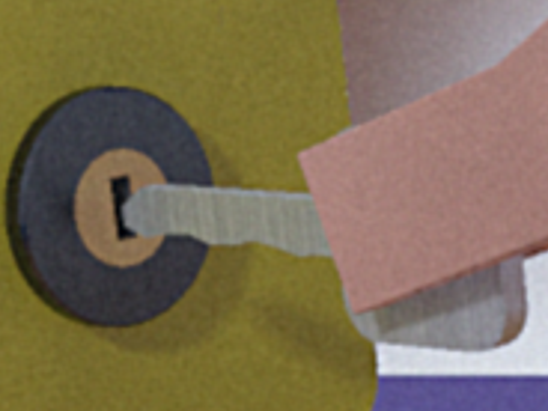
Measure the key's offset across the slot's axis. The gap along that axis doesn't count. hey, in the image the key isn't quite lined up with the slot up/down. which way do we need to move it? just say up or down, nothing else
up
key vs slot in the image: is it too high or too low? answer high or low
low
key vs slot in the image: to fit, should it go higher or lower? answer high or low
high
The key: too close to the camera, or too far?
Too close
